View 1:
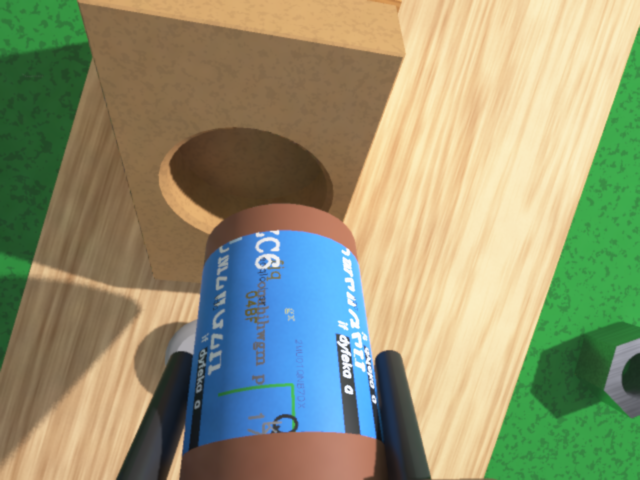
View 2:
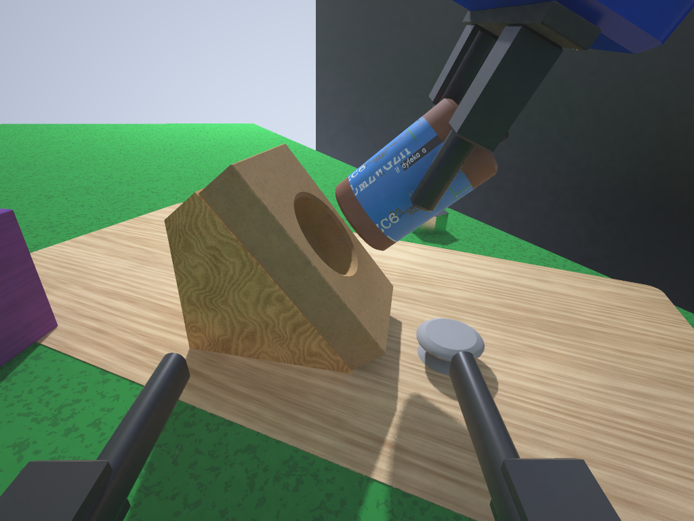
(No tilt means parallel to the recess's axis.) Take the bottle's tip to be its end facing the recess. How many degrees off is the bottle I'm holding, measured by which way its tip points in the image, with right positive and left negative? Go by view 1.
-3°
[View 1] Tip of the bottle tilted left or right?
Left
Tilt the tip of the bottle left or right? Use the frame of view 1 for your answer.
Right
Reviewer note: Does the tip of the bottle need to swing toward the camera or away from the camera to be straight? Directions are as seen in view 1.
The tip needs to swing 2° toward the camera.
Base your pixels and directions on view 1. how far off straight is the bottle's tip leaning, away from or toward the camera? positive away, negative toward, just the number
+2°
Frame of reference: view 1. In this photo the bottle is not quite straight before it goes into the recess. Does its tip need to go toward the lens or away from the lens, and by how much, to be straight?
Toward the lens, 2°
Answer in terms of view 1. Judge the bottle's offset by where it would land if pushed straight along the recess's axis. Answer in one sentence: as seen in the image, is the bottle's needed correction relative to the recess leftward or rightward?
Its needed correction is leftward.
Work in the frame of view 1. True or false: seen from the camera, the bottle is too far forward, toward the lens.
False
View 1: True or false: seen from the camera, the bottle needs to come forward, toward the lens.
True
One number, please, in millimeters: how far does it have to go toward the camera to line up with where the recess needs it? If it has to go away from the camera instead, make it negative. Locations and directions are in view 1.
+5.8 mm
